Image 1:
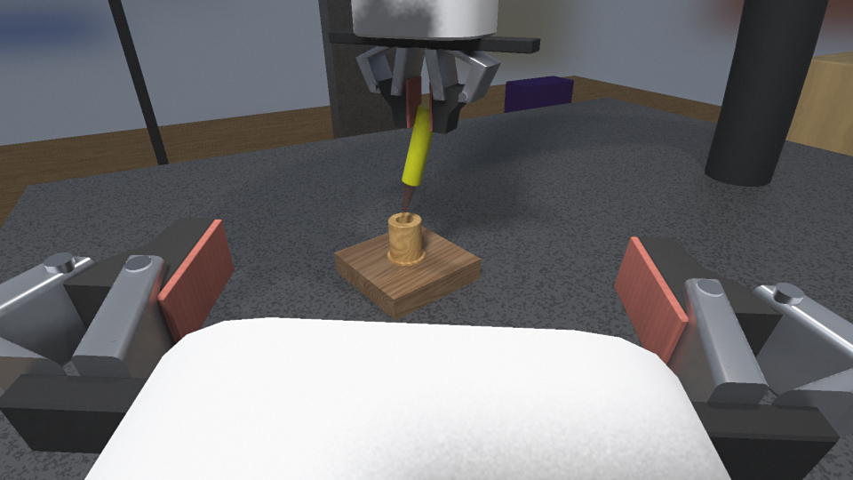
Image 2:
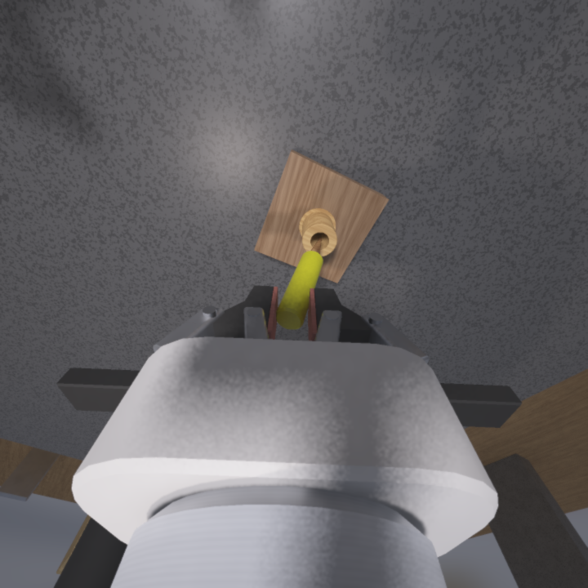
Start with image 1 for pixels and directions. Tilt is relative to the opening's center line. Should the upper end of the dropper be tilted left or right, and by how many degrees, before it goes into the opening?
Left, 14 degrees
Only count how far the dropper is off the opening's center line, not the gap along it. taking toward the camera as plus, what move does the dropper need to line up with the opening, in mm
-2 mm
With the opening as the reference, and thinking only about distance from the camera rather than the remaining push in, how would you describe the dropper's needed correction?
Further from the camera
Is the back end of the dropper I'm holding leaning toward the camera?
Yes.
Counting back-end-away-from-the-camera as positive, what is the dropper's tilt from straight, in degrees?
-3 degrees
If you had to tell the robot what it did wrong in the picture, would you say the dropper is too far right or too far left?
I'd say it's too far left.
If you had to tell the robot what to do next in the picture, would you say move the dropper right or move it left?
I'd say move it right.
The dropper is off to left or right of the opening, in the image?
Left
